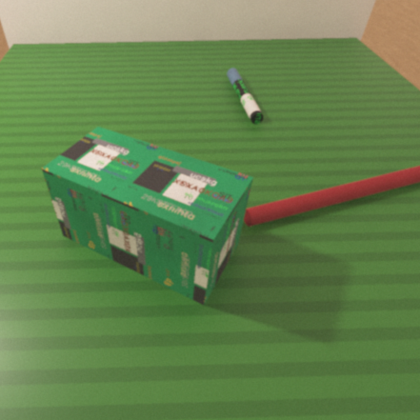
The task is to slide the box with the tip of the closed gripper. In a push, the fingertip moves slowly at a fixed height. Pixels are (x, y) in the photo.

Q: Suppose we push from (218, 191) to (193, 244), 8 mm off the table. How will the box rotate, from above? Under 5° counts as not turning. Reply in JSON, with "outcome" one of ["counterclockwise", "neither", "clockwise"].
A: {"outcome": "clockwise"}
